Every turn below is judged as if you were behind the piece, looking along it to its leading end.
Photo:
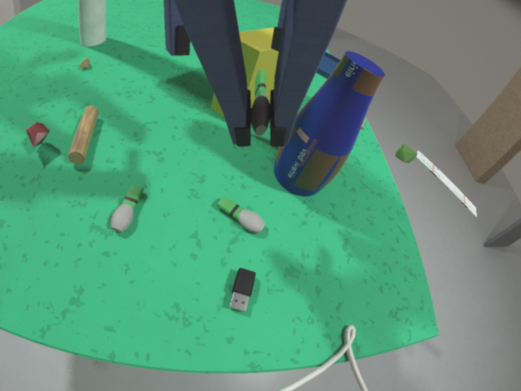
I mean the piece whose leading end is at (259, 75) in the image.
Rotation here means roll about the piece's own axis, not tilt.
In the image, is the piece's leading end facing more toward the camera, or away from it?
Away
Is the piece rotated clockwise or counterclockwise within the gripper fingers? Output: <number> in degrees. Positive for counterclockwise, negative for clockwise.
-15
